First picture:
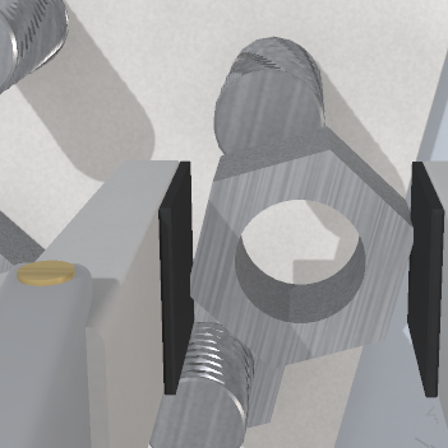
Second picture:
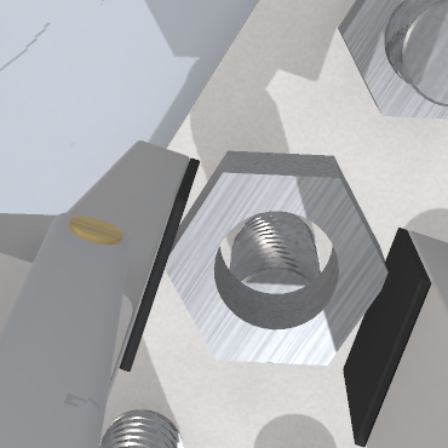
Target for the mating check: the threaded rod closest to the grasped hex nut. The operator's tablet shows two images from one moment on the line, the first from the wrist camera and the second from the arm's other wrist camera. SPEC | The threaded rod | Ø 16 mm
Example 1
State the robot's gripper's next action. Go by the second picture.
Shift the grasped hex nut 14.0 mm farther from the camera. Then slide it straight on.
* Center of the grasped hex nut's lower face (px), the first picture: (300, 228)
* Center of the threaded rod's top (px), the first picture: (268, 124)
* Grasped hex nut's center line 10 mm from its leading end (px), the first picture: (300, 252)
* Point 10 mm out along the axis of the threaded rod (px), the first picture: (266, 141)
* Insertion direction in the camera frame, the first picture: [0.03, -0.24, 0.97]
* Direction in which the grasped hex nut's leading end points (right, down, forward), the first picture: [0.03, -0.24, 0.97]
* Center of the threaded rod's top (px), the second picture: (275, 317)
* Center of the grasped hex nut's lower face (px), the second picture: (276, 240)
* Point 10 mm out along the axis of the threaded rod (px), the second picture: (275, 343)
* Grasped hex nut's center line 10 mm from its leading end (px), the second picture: (276, 262)
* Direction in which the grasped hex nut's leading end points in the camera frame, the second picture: [0.03, -0.24, 0.97]
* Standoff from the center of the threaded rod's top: 5.5 mm
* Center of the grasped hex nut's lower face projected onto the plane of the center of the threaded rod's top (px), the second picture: (276, 229)
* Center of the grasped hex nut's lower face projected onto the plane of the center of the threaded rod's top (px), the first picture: (300, 216)
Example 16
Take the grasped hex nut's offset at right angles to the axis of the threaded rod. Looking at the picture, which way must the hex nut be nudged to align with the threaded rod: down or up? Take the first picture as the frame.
Up
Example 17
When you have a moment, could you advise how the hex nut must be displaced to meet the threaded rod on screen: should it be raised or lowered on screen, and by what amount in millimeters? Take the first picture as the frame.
Raised, 13.3 mm
